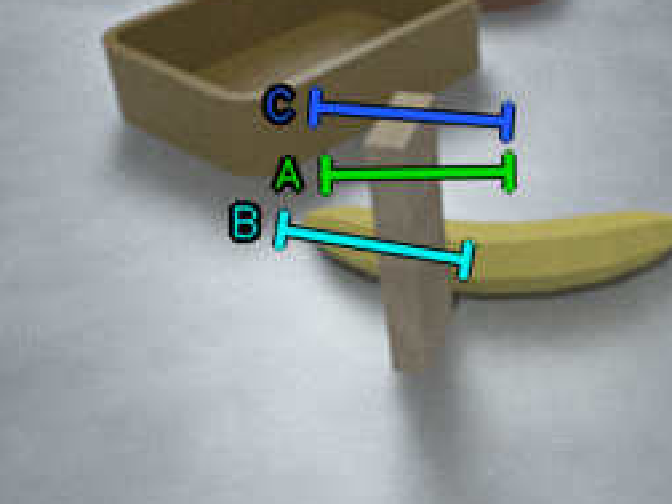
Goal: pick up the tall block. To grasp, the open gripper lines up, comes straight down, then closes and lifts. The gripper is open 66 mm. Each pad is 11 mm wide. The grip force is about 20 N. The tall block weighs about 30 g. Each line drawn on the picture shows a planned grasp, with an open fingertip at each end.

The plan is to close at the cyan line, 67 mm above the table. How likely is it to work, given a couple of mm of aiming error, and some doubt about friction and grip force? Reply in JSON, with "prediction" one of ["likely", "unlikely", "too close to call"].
{"prediction": "unlikely"}
